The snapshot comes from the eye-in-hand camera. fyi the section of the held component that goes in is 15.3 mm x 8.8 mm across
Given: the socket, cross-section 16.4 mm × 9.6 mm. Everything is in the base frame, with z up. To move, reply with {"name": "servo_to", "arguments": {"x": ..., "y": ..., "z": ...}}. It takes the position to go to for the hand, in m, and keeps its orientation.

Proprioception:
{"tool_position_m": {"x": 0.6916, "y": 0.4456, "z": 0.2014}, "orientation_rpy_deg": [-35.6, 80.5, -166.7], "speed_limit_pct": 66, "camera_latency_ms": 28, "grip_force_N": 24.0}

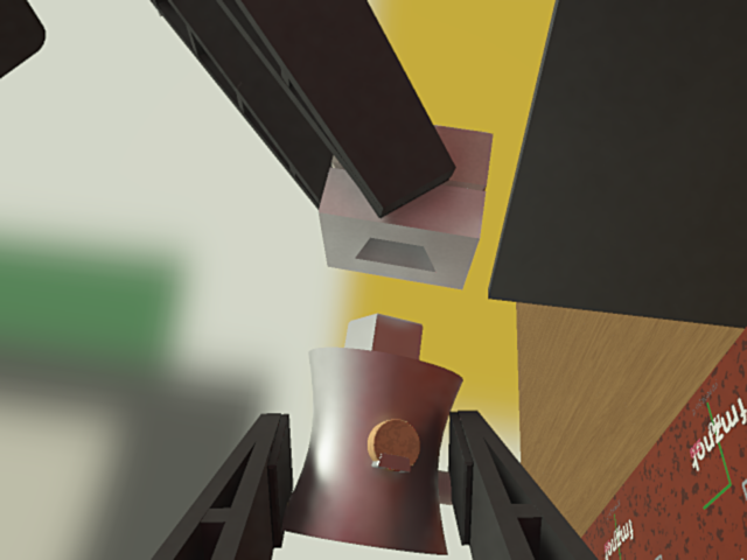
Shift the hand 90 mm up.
{"name": "servo_to", "arguments": {"x": 0.6916, "y": 0.4456, "z": 0.2914}}
